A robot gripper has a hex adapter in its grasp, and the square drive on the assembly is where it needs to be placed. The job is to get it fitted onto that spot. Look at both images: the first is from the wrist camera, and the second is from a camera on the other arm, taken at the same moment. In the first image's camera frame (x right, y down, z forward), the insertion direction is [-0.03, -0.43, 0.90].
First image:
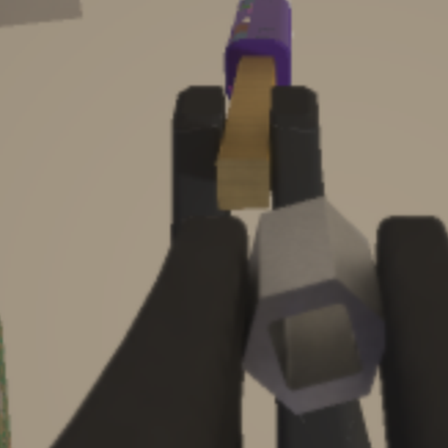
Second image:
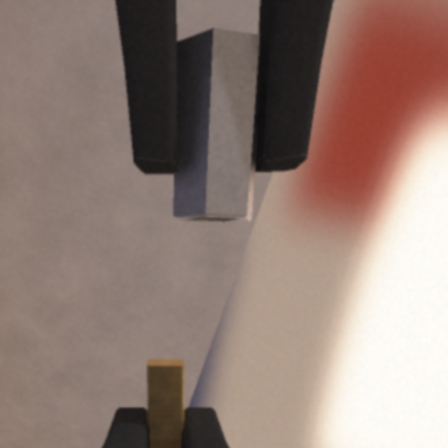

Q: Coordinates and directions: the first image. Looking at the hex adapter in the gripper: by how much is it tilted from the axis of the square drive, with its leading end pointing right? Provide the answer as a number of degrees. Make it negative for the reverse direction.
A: -1
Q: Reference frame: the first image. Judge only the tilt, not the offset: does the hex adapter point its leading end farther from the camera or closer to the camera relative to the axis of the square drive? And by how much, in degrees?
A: farther, 1°
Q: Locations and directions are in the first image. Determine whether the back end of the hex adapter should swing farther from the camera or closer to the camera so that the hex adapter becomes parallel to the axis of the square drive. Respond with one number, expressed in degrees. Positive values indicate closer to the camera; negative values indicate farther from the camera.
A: -1
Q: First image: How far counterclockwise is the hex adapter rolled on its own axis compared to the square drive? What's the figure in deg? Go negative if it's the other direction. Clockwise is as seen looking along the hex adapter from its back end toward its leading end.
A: +15
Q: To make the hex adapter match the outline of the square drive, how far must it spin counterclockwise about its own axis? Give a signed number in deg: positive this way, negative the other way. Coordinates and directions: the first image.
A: -15
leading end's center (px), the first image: (306, 254)
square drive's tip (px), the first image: (243, 184)
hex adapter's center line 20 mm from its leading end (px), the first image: (314, 337)
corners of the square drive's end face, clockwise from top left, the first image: (216, 159), (268, 159), (269, 209), (218, 209)
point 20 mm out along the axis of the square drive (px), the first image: (235, 242)
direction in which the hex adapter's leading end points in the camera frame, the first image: [-0.05, -0.42, 0.91]
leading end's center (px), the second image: (213, 219)
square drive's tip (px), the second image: (165, 362)
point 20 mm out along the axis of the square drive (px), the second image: (165, 236)
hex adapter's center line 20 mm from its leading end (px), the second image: (220, 64)
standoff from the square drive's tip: 0.0224 m
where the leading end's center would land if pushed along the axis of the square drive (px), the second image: (208, 362)
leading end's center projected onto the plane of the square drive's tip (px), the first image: (303, 188)
